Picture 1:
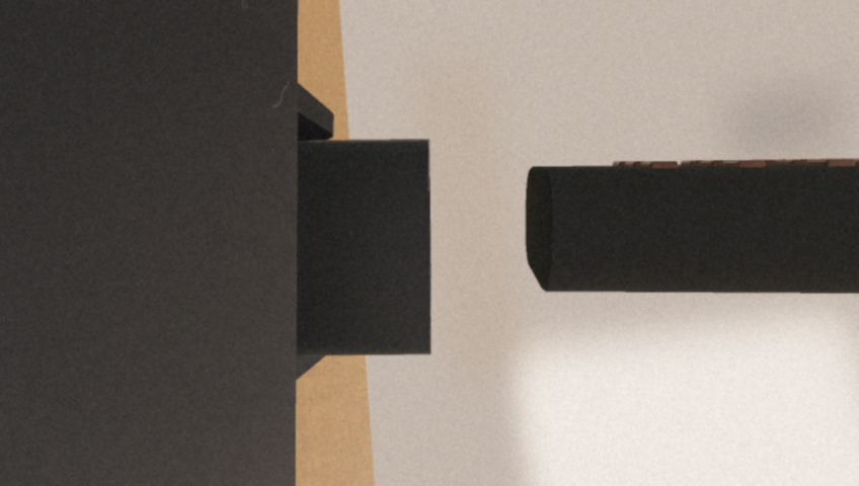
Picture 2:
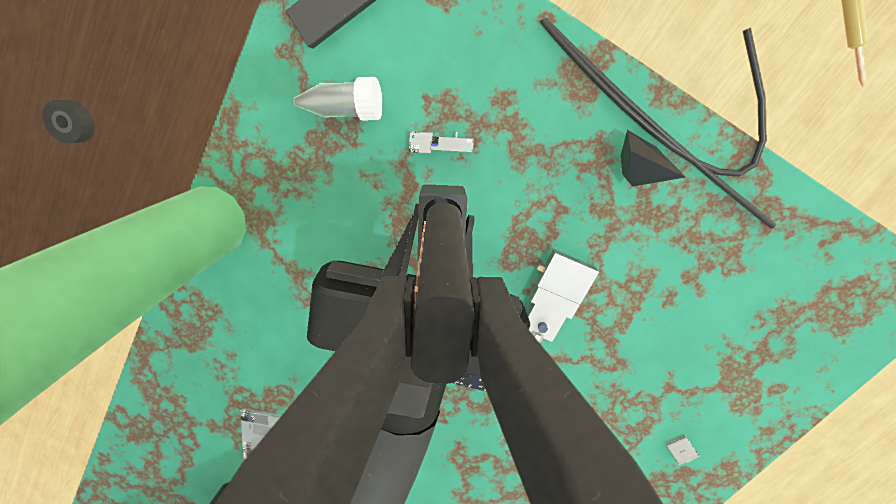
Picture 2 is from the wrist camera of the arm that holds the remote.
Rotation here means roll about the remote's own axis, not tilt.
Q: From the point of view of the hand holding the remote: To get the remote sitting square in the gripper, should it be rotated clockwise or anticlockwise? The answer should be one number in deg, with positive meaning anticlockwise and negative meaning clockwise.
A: 5
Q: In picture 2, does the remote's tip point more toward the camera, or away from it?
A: away
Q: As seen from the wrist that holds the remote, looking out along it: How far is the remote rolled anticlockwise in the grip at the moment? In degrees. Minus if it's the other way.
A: -5
